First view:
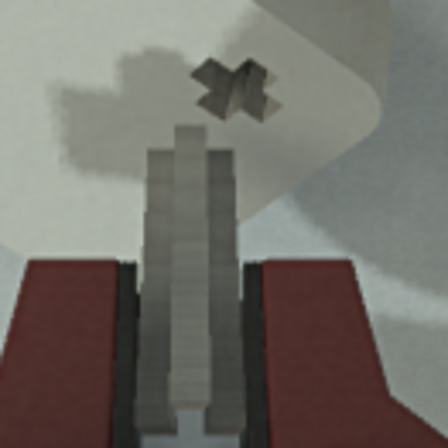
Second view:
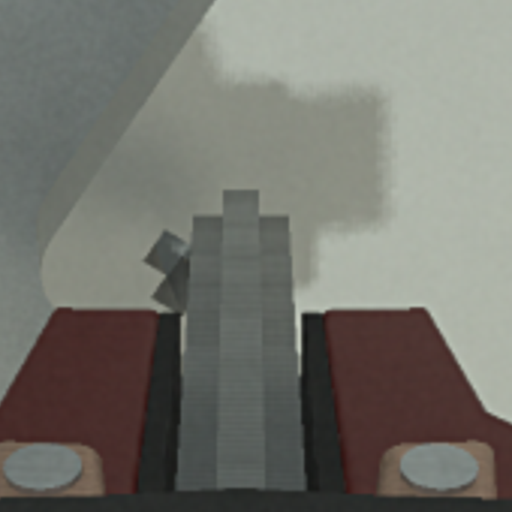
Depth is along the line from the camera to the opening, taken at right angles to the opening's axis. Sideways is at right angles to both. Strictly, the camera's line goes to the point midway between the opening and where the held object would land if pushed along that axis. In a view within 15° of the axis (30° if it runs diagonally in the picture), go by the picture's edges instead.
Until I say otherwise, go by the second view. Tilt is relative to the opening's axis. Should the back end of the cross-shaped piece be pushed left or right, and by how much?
Right, 16°
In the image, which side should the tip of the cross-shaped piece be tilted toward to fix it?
Left
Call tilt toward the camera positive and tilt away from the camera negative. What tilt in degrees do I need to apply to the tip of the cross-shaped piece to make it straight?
-8°
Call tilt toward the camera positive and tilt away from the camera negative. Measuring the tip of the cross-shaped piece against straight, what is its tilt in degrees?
+8°
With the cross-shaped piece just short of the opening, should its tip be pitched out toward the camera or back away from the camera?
Back away from the camera
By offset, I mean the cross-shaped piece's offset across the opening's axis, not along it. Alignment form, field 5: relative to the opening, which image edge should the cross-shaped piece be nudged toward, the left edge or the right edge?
Left edge
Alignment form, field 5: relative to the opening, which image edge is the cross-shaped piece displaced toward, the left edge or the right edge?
Right edge
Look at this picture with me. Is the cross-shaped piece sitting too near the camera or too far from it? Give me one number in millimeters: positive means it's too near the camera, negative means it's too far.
+4 mm
